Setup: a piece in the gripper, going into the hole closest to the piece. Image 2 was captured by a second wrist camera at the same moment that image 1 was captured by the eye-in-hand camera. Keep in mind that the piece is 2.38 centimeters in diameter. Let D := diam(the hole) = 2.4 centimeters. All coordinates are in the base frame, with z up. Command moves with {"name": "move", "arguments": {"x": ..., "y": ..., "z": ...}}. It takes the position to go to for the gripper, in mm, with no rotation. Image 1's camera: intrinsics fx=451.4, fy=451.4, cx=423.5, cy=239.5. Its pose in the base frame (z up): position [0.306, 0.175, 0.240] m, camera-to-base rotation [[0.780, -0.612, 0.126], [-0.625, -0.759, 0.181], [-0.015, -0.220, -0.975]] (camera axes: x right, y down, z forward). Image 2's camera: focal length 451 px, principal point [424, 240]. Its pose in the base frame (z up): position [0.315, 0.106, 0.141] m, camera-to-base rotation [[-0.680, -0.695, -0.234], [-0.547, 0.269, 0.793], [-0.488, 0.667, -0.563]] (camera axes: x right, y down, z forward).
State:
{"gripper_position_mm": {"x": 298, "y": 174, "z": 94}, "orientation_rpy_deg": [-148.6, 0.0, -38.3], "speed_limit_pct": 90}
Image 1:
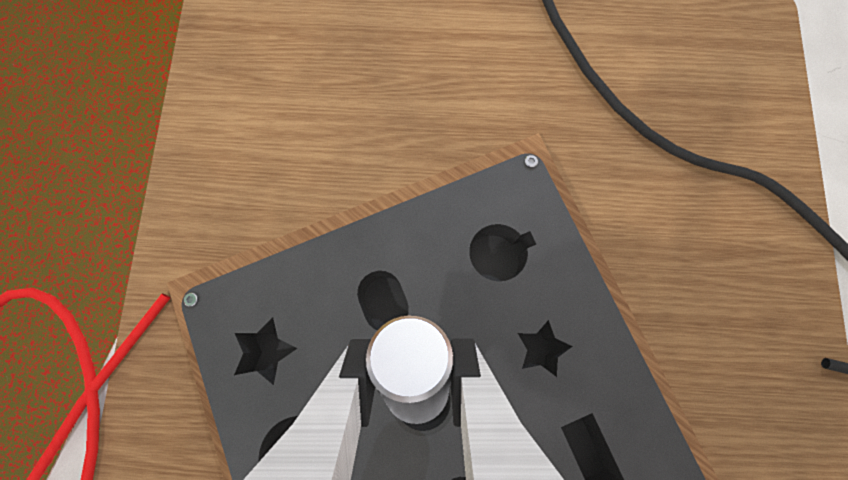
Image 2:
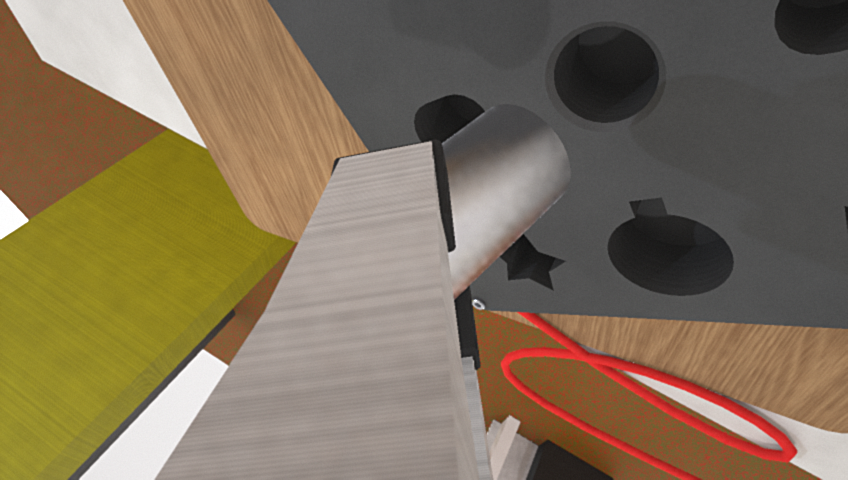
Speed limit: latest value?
90%

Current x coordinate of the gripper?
298

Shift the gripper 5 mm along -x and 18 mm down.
{"name": "move", "arguments": {"x": 293, "y": 174, "z": 76}}
